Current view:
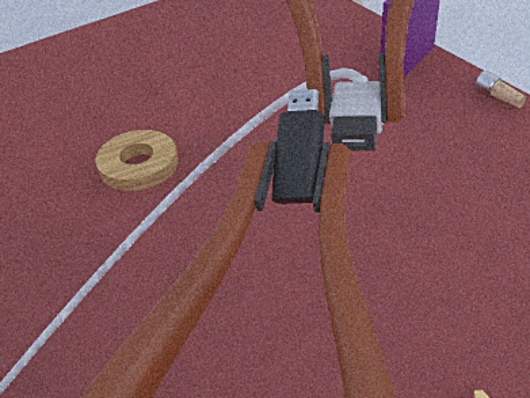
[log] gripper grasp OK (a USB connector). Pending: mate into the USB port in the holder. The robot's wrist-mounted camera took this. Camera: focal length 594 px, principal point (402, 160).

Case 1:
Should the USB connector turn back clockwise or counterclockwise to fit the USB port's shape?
clockwise

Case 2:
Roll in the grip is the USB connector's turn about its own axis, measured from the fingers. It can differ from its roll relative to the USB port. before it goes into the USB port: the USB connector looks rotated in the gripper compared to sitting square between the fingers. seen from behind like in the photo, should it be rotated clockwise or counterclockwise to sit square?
clockwise

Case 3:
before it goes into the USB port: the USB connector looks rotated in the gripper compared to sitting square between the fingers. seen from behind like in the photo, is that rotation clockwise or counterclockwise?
counterclockwise

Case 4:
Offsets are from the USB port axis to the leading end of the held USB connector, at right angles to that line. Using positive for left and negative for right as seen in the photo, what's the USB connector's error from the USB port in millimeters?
+16 mm

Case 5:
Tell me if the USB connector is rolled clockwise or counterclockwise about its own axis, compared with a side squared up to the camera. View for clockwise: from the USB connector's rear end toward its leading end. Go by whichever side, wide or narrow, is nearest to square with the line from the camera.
Counterclockwise

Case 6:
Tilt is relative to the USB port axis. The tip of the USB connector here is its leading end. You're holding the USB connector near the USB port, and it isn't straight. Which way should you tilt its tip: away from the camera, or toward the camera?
away

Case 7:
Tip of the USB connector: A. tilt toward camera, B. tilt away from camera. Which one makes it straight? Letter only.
B

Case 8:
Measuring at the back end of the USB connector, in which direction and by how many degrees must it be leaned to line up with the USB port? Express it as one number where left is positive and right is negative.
+5.8°

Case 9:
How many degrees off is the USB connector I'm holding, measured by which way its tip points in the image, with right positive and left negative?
-5.8°

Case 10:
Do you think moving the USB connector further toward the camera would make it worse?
Yes

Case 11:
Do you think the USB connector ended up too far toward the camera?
Yes

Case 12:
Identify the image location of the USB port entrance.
(353, 142)

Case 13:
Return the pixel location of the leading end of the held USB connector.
(304, 91)

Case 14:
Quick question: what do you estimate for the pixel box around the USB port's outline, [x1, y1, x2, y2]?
[338, 139, 367, 146]

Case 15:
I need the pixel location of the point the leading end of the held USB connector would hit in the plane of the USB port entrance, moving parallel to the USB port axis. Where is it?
(304, 89)

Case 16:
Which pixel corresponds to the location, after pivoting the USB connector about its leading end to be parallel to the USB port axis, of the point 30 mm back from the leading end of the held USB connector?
(285, 171)

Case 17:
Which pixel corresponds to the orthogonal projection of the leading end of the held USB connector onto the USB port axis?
(352, 145)
